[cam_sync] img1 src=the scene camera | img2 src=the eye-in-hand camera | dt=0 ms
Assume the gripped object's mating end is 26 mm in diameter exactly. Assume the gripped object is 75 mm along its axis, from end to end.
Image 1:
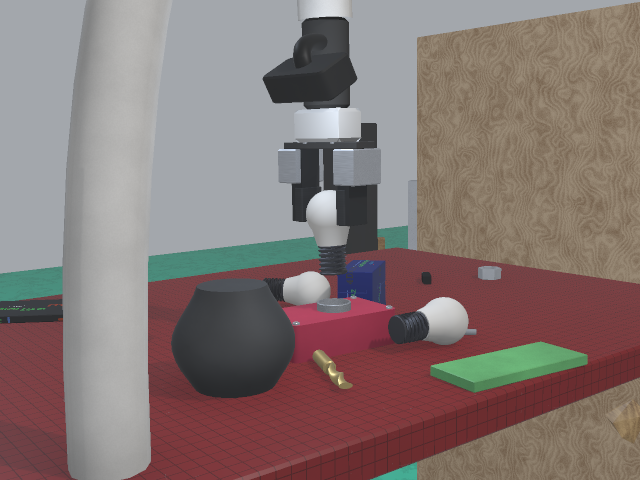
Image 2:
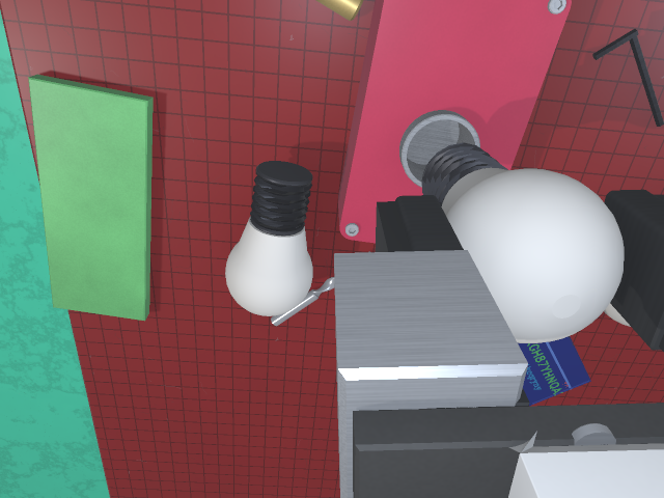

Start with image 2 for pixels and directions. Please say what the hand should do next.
Tilt the gripped object's rear end 4° to the left, pivoting on its leading end. Then guide it straight in.
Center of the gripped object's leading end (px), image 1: (333, 273)
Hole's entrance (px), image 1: (333, 301)
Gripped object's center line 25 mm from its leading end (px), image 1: (331, 245)
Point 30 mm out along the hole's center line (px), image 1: (333, 268)
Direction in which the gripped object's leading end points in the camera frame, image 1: [0.06, 0.99, 0.10]
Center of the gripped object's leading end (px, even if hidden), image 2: (457, 178)
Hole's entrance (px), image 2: (441, 154)
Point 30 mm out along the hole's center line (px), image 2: (460, 182)
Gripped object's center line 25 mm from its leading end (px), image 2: (482, 208)
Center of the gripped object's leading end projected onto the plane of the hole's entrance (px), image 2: (441, 154)
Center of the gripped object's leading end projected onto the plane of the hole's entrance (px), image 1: (333, 301)
